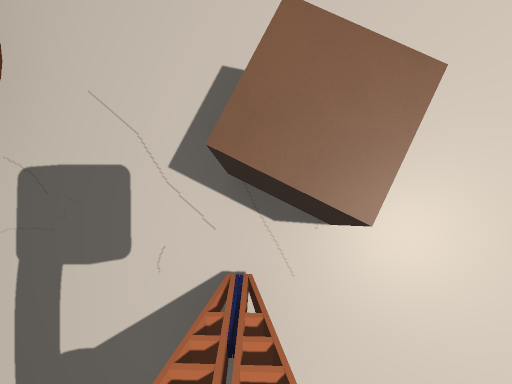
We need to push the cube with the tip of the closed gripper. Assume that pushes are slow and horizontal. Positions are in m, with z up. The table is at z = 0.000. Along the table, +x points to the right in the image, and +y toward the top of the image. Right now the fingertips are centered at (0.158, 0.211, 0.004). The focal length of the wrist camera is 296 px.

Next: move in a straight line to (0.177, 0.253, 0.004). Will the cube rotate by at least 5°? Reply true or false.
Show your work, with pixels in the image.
The push goes from (240, 280) to (284, 180).
In the image, it goes mostly up.
The center of mass is at (312, 131). Projected to the push's height, it's at (304, 146).
The push's line passes through the center of mass.
Pushing up, through the center of mass, slides it with almost no turn.
Answer: false

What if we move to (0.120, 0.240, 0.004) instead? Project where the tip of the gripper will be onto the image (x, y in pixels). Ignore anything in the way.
(151, 211)
